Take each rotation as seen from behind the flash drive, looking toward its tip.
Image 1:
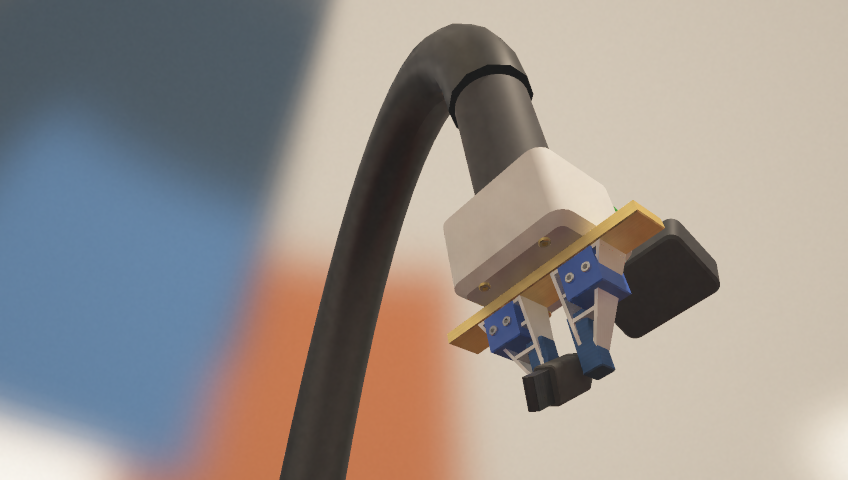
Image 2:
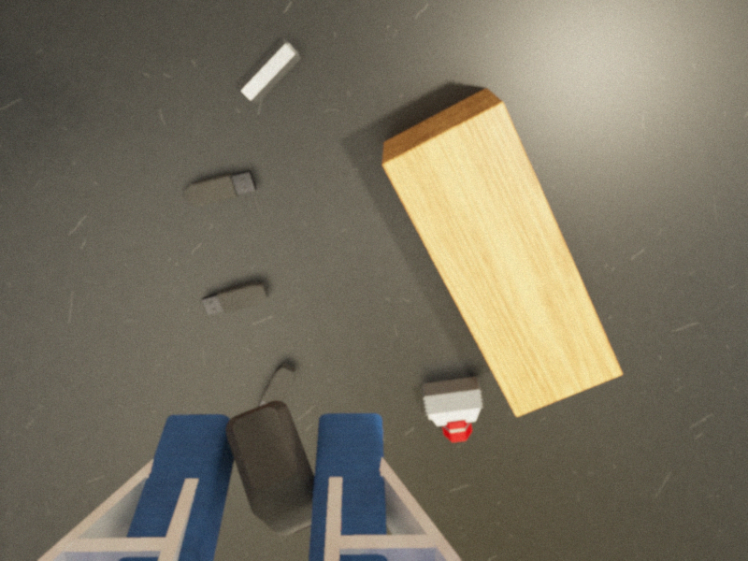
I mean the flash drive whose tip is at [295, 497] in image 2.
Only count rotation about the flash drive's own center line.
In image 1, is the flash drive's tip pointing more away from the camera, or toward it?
Toward
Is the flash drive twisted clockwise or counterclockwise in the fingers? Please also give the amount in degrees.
Counterclockwise, 23 degrees
